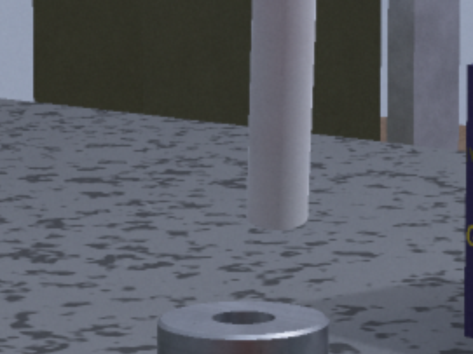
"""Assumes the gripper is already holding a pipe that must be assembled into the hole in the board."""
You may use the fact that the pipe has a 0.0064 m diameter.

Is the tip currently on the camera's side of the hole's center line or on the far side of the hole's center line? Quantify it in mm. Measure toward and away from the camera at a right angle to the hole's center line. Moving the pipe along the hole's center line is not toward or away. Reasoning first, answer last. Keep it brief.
Tip at (277, 216), hole at (243, 317)
Gap along the axis ≈ 11.3 mm
Pushed straight in, it lands at (276, 321)
Its miss has a component of 3.7 px towards the camera
Scale that way ≈ 1.95 px/mm
Offset = 3.7 / 1.95 = 1.9 mm
Answer: Camera's side, 1.9 mm

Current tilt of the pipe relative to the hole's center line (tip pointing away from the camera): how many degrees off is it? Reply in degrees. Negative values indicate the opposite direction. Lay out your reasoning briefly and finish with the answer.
If it were straight, the pipe would be seen about 81° from end-on
It's seen about 64° from end-on
Its top leans 81 - 64 = 17° towards the camera, so its tip points away from the camera
Answer: 17

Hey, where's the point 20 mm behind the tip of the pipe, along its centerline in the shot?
(282, 40)

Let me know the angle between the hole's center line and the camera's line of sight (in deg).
78 deg
